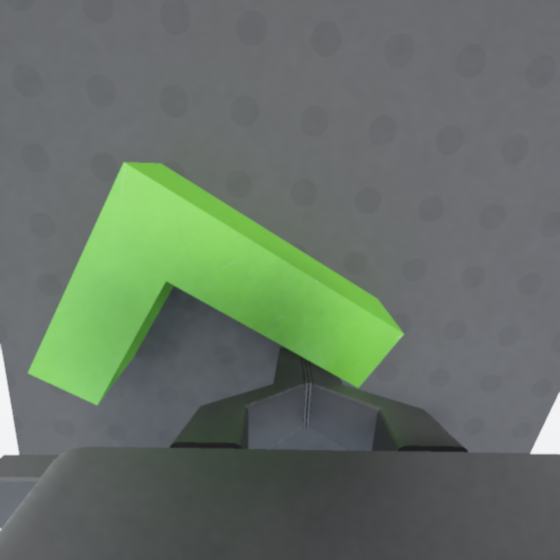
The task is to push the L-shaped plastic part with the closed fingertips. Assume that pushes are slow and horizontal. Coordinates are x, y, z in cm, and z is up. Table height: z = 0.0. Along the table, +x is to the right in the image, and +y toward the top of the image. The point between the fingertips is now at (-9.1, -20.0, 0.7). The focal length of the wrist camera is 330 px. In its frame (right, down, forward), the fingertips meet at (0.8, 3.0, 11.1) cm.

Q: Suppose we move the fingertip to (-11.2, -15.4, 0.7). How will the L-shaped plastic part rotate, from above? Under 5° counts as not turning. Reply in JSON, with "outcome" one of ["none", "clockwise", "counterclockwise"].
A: {"outcome": "counterclockwise"}

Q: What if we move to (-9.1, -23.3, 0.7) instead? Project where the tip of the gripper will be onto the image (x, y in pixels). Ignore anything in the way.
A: (300, 444)

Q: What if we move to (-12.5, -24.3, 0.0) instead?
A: (211, 451)

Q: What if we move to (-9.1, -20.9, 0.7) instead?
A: (301, 389)

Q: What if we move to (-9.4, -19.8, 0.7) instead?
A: (293, 363)
